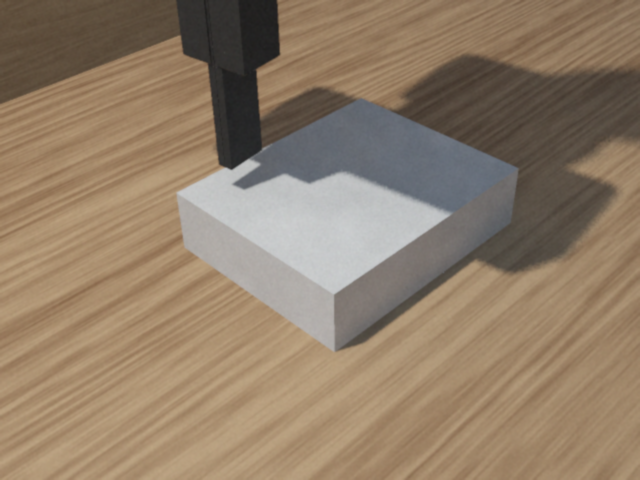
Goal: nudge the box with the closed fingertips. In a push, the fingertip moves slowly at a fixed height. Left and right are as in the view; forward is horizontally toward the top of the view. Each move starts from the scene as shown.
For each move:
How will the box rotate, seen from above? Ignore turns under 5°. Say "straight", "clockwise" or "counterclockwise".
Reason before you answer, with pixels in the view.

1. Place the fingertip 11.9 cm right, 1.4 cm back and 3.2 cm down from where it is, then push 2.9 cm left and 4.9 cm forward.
Center of mass: [349, 208]
Path: [550, 242] to [459, 174]
Looking along the push, its line passes 6.0 cm right of the center of mass.
Pushing on the right turns it counterclockwise.
Answer: counterclockwise

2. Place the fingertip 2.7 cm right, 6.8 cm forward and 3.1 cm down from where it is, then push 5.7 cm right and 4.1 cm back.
Center of mass: [349, 208]
Path: [314, 136] to [447, 183]
Looking along the push, its line passes 4.7 cm left of the center of mass.
Pushing on the left turns it clockwise.
Answer: clockwise

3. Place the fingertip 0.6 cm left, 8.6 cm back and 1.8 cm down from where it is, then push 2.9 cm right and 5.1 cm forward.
Center of mass: [349, 208]
Path: [205, 355] to [301, 252]
Looking along the push, its line passes 0.1 cm right of the center of mass.
That leaves almost no lever to turn it.
Answer: straight

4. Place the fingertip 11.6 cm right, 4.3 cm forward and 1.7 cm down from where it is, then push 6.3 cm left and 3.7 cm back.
Center of mass: [349, 208]
Path: [520, 135] to [378, 186]
Looking along the push, its line passes 0.1 cm left of the center of mass.
That leaves almost no lever to turn it.
Answer: straight

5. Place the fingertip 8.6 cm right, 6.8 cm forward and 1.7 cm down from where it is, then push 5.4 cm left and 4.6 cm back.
Center of mass: [349, 208]
Path: [443, 107] to [325, 164]
Looking along the push, its line passes 2.3 cm right of the center of mass.
Pushing on the right turns it counterclockwise.
Answer: counterclockwise
